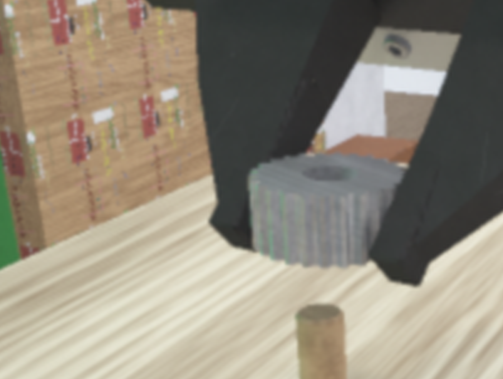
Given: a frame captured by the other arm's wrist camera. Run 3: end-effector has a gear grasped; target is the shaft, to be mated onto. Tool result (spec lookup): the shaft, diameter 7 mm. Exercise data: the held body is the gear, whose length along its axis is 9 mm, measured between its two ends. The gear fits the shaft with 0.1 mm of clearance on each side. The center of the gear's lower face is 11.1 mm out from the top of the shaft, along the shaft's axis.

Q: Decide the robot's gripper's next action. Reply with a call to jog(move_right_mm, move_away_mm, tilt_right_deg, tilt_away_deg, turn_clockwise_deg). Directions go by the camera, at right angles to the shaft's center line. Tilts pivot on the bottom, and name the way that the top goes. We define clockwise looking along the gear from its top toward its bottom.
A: jog(-2.2, 1.7, -1, 0, 0)
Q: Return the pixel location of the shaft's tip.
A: [319, 311]
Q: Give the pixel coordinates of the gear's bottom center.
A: [332, 240]
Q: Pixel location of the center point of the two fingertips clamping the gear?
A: [309, 254]
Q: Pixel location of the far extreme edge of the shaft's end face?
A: [319, 303]
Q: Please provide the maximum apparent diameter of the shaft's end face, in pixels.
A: 43 px
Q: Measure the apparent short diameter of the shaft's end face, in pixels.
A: 17 px
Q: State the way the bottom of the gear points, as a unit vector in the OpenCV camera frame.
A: [-0.02, 0.90, 0.44]
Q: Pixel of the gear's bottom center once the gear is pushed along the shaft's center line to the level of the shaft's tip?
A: [335, 315]
